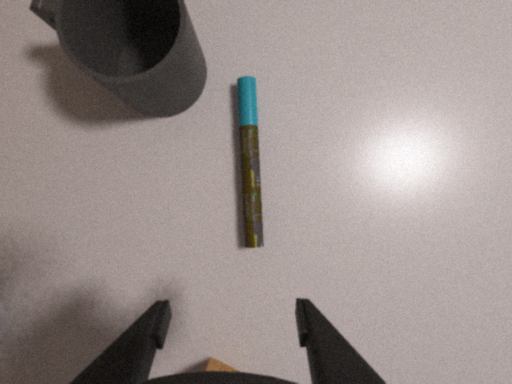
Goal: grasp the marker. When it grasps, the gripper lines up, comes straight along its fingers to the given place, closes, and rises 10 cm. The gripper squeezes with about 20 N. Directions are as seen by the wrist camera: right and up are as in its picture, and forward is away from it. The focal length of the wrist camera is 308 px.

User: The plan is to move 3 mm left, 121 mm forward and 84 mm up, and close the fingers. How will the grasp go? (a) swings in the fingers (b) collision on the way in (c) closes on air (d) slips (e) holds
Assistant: d
